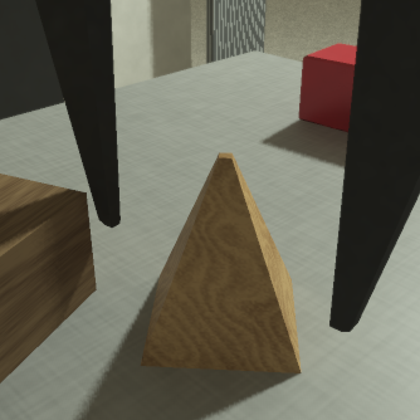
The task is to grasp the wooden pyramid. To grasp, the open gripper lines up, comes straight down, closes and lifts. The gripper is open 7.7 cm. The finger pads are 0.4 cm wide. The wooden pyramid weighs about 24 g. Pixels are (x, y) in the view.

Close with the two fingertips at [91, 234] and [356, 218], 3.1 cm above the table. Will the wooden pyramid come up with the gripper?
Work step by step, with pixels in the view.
Way in: clear.
The fingers overlap it by 2.4 cm from their tips.
Width at the pads: 2.1 cm
Once gripped, the pads press on it about 25° from head-on.
Weight: about 24 g
Center of mass: [223, 279], 0.3 cm horizontally from the middle of where it's gripped
The pads can hold that.
Answer: Yes
